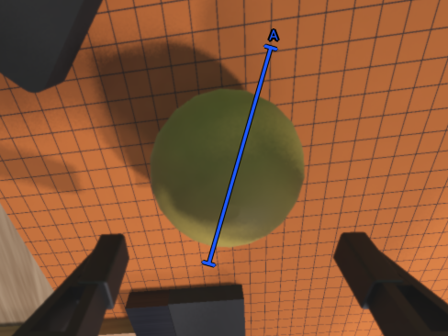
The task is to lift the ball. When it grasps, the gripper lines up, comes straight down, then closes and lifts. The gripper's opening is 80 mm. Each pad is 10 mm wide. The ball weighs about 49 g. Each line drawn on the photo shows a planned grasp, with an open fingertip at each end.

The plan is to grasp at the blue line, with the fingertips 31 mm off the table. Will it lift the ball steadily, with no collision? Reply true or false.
true
